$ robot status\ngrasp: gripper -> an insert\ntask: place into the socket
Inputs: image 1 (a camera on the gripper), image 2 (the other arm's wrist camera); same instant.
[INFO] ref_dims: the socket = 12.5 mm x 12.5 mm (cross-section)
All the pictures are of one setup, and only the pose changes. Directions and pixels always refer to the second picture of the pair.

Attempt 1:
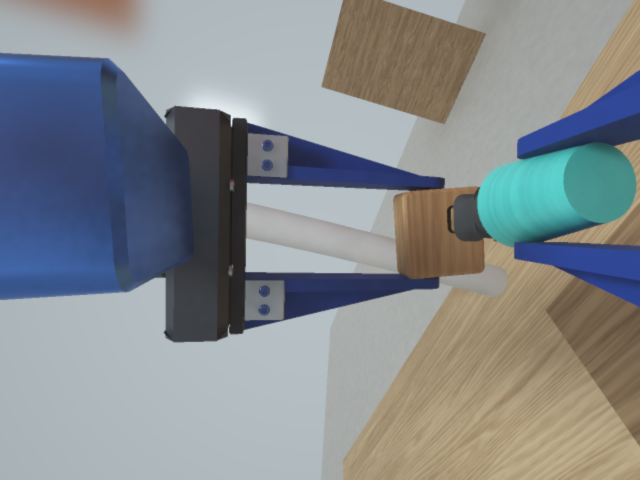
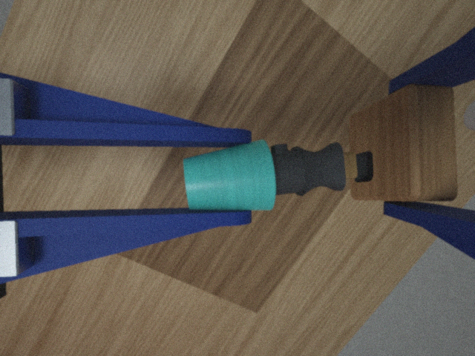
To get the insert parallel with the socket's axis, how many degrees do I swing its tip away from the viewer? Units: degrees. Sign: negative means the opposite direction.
0.6

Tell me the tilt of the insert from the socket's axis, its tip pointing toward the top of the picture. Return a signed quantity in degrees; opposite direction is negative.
7.4

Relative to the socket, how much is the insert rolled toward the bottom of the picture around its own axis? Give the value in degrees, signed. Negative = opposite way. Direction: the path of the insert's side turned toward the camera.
4.4

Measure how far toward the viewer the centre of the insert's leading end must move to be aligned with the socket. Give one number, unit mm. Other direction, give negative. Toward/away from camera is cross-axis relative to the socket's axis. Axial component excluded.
-3
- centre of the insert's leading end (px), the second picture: (349, 165)

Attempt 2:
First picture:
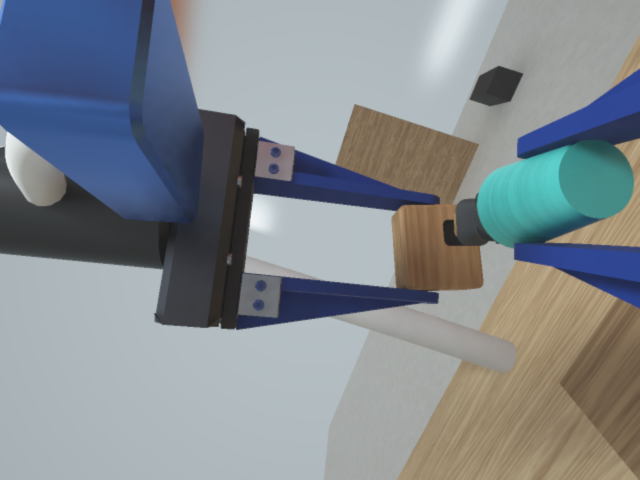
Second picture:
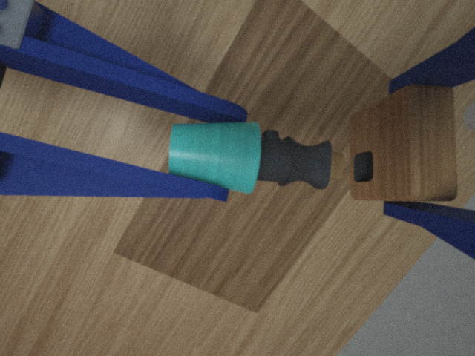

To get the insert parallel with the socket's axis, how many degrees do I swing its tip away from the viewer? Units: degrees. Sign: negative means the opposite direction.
0.0

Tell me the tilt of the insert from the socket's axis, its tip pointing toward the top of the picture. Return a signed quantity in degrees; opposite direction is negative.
-4.3

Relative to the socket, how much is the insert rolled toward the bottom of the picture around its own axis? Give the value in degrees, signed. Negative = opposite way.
0.9

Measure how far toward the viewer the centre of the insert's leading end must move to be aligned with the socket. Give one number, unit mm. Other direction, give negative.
-2
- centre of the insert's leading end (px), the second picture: (335, 167)
